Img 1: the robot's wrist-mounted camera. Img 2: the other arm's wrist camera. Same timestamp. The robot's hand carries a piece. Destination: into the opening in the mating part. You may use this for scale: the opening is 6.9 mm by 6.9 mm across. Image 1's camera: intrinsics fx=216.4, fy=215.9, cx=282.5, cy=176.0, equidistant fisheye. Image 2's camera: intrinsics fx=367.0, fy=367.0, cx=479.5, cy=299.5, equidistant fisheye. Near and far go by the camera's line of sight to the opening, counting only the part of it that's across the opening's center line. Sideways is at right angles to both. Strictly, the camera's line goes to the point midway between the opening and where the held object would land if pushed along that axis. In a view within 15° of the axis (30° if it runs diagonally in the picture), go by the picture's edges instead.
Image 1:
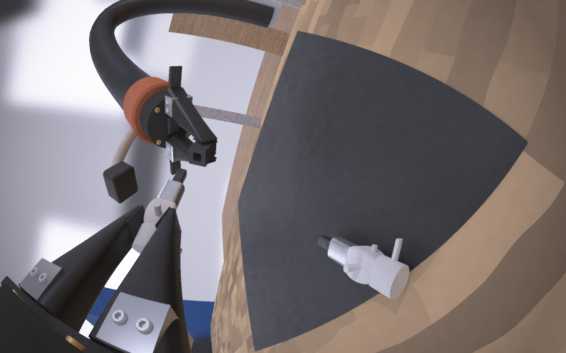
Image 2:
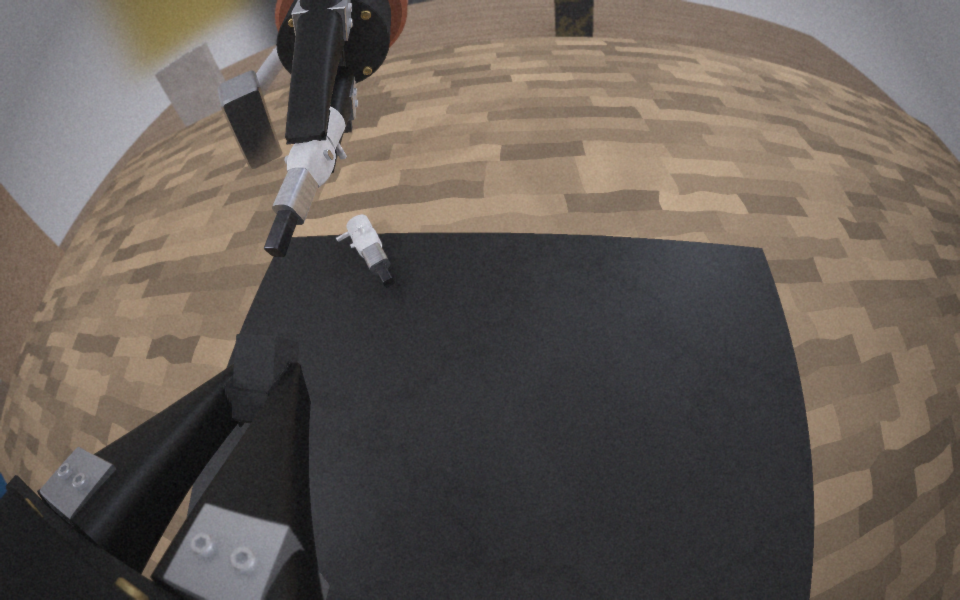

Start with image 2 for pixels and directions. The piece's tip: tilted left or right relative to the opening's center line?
Left

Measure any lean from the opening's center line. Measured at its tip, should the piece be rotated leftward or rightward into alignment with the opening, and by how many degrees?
Rightward, 9°

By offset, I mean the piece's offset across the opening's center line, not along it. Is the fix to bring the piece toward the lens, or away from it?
Toward the lens, 3.5 mm.

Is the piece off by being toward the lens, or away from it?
Away from the lens, 3.5 mm.

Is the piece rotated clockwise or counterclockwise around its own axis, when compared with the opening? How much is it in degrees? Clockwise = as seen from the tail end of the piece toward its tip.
8° clockwise

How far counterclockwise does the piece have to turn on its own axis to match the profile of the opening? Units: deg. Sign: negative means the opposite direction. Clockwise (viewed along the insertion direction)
8

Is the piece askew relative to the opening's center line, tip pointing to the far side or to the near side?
Near side

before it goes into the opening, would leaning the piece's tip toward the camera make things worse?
yes

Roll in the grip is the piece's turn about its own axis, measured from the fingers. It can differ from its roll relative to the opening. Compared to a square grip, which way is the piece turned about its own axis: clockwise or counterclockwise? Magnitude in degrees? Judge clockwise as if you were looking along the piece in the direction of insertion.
18° clockwise
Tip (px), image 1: (182, 172)
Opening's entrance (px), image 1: (197, 157)
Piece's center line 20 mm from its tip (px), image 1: (171, 193)
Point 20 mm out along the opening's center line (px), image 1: (184, 170)
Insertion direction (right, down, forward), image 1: [0.09, -0.51, 0.85]
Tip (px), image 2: (274, 252)
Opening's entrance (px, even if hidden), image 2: (268, 338)
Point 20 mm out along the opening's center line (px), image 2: (276, 271)
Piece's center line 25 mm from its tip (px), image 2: (299, 187)
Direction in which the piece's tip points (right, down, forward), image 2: [-0.11, 0.93, -0.36]
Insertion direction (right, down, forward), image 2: [0.00, 0.97, -0.23]
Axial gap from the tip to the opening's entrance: 26.8 mm
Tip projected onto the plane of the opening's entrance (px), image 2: (263, 339)
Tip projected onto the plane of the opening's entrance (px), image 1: (199, 153)
